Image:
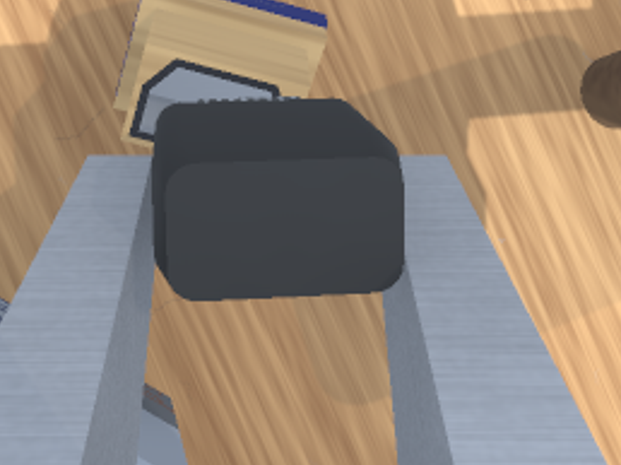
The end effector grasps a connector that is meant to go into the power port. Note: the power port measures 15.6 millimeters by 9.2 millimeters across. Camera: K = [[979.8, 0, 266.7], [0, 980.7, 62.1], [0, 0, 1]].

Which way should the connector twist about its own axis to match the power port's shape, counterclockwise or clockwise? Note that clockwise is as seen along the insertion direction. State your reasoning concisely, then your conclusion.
Across its tip, its midline runs from (178, 140) to (320, 135)
Matched to the power port, that would run from (180, 120) to (317, 155)
So it's rolled about 17° counterclockwise
So: Clockwise

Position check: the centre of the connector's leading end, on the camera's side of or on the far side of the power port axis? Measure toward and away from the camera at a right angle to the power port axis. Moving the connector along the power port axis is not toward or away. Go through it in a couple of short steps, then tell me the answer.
Tip at (249, 138), power port at (214, 114)
Gap along the axis ≈ 8.4 mm
Pushed straight in, it lands at (250, 103)
Its miss has a component of 13.6 px towards the camera
Scale that way ≈ 7.79 px/mm
Offset = 13.6 / 7.79 = 1.7 mm
So: Camera's side

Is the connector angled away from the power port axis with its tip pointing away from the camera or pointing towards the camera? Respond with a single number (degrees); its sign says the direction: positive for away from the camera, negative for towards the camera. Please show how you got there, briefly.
If it were straight, the connector would be seen about 29° from end-on
It's seen about 12° from end-on
Its tail end leans 29 - 12 = 17° towards the camera, so its tip points away from the camera
So: 17

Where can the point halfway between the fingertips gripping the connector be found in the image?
(267, 184)

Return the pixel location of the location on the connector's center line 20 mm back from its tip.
(267, 183)

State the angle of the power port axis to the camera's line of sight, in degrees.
27

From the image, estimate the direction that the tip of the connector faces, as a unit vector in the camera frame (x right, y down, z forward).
[-0.10, -0.12, 0.99]

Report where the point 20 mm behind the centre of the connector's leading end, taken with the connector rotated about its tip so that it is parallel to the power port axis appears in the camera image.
(245, 246)
